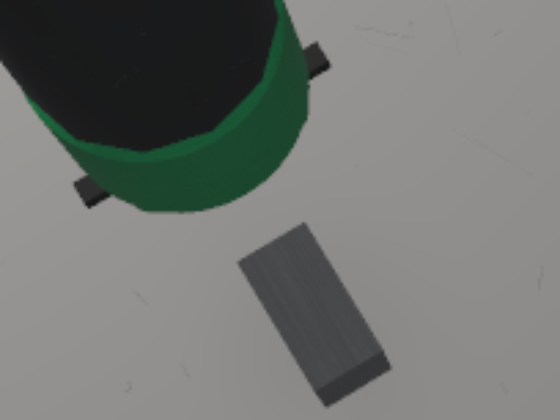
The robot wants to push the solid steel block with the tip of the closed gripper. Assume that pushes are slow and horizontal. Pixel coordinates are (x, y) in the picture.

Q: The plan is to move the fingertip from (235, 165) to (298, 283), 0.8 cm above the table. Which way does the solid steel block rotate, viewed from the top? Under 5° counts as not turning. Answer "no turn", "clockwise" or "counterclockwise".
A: no turn
